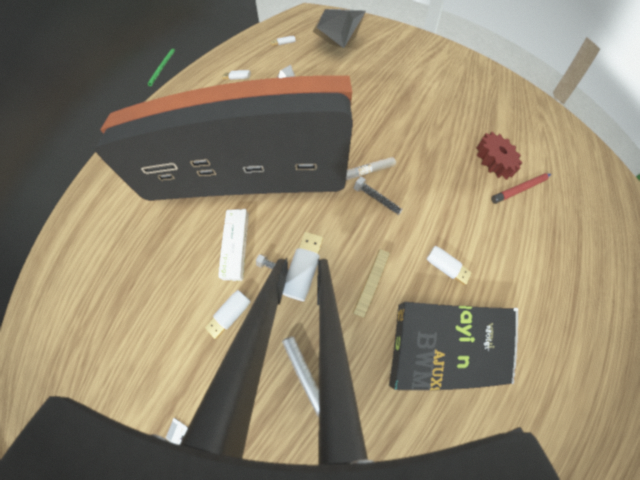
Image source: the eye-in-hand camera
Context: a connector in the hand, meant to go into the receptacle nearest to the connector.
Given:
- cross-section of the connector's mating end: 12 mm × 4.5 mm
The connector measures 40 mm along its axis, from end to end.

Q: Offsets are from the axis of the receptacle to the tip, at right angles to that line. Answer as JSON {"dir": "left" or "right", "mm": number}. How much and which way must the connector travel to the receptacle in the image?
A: {"dir": "left", "mm": 6}
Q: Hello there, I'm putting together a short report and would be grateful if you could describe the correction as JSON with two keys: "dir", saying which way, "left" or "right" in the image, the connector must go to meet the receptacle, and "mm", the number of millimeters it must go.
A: {"dir": "left", "mm": 6}
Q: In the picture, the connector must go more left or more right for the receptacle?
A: More left
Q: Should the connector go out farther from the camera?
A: No
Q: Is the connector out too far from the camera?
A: Yes
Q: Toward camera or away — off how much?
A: 9 mm away from the camera.
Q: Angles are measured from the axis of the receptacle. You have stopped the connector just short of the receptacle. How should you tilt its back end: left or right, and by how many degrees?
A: Right, 17°
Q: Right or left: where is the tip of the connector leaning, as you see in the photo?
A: right
